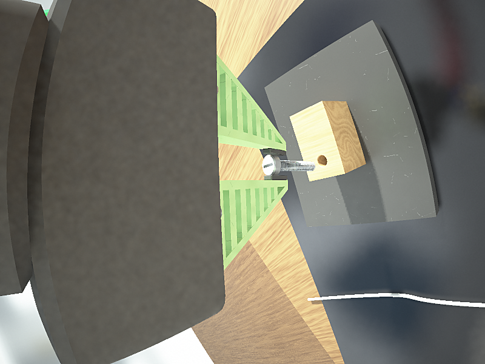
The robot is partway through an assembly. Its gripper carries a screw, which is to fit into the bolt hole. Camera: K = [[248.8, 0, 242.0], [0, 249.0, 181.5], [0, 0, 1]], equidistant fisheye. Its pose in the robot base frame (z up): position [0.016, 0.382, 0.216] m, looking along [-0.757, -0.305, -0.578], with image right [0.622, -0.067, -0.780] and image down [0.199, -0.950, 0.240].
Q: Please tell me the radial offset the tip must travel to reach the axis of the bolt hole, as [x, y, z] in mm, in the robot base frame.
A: [0.5, 1.4, 0.0]
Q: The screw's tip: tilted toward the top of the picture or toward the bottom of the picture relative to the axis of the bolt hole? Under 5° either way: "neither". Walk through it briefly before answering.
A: Tip at [312, 166]
30 mm back along its center line: [274, 165]
If it were straight, that would be at [278, 177]
The difference has a component of 12.8 px toward the top of the picture
At about 1.88 px/mm, that's 12.8 / 1.88 = 6.8 mm
Its back end leans asin(6.8 / 30) = 13° that way, so its tip points toward the bottom of the picture
=> down
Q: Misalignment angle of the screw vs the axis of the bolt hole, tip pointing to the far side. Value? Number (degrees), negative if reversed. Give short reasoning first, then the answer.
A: Tip at [312, 166]
30 mm back along its center line: [274, 165]
If it were straight, that would be at [278, 177]
The difference has a component of 1.3 px to the far side
At about 1.29 px/mm, that's 1.3 / 1.29 = 1.0 mm
Its back end leans asin(1.0 / 30) = 2° that way, so its tip points to the near side
=> -2
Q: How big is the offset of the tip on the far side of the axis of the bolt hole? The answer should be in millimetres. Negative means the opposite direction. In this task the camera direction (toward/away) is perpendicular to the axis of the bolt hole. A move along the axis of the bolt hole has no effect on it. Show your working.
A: Tip at [312, 166], bolt hole at [322, 161]
Gap along the axis ≈ 10.4 mm
Pushed straight in, it lands at [321, 163]
Its miss has a component of 1.2 px to the far side
Scale that way ≈ 1.24 px/mm
Offset = 1.2 / 1.24 = 1.0 mm
=> 1.0
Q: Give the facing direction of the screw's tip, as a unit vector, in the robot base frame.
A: [0.12, -0.19, -0.97]
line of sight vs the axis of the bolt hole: 36°
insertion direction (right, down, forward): [0.78, -0.24, 0.58]
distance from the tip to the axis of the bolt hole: 1.5 mm
